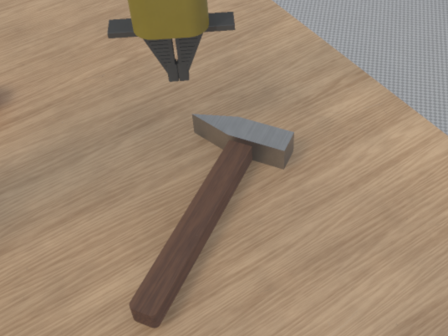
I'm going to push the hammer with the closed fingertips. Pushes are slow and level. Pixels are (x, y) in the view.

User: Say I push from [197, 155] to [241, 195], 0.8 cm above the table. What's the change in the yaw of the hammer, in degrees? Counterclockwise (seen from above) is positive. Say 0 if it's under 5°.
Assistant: 37
